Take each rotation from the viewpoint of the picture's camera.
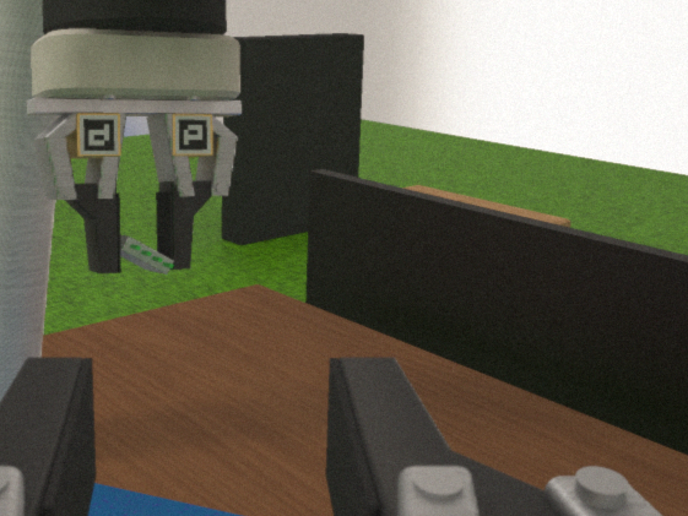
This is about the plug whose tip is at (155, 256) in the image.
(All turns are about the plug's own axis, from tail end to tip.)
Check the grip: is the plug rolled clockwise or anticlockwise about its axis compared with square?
Clockwise
